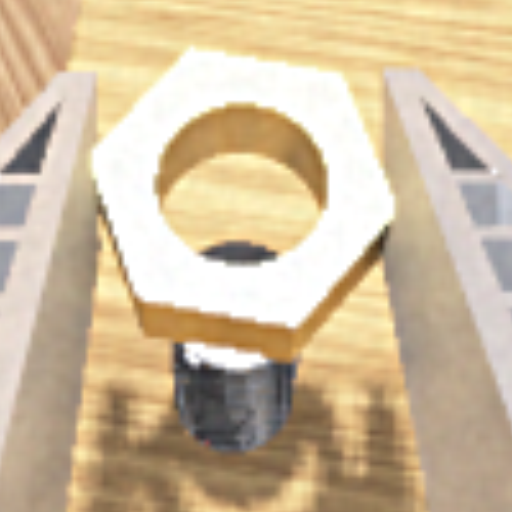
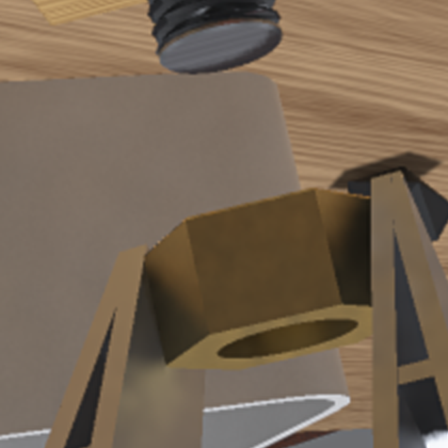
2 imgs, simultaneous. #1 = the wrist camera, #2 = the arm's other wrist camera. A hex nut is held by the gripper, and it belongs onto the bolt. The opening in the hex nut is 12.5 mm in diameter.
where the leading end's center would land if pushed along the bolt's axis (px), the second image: x=223, y=53
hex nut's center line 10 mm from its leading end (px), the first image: x=242, y=184
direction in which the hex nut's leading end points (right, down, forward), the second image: [-0.19, -0.93, 0.33]
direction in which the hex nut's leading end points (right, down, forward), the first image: [0.03, 0.41, 0.91]
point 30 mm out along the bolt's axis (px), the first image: x=241, y=177
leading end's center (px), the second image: x=262, y=227
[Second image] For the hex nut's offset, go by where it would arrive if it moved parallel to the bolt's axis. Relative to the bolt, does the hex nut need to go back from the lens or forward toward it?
Forward toward the lens, 1 mm.
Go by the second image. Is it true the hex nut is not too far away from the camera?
No
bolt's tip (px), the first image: x=236, y=303
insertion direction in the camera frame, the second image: [-0.19, -0.93, 0.33]
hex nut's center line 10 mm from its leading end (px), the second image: x=287, y=337
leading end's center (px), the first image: x=240, y=230
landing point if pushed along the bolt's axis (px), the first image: x=238, y=294
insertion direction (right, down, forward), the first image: [0.03, 0.41, 0.91]
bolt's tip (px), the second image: x=222, y=51
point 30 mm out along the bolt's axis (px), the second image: x=294, y=374
